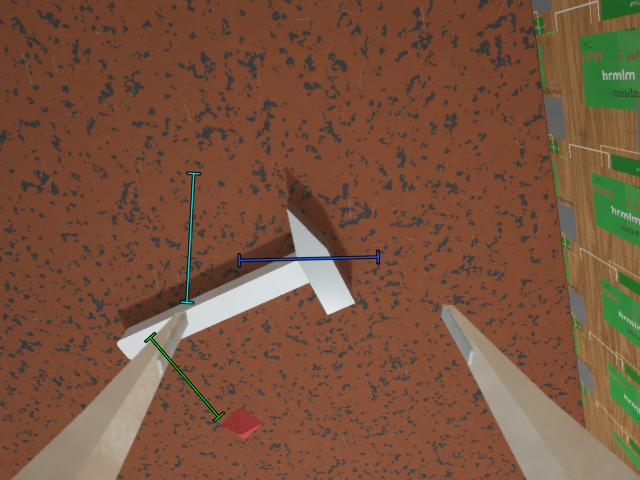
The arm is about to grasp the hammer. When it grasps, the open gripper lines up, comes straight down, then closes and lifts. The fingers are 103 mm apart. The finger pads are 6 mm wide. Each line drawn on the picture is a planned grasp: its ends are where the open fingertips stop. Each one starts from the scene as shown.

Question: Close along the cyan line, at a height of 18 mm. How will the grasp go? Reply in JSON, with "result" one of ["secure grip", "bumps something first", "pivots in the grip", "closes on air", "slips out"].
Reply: {"result": "closes on air"}

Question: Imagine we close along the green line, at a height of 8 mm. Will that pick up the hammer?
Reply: No.
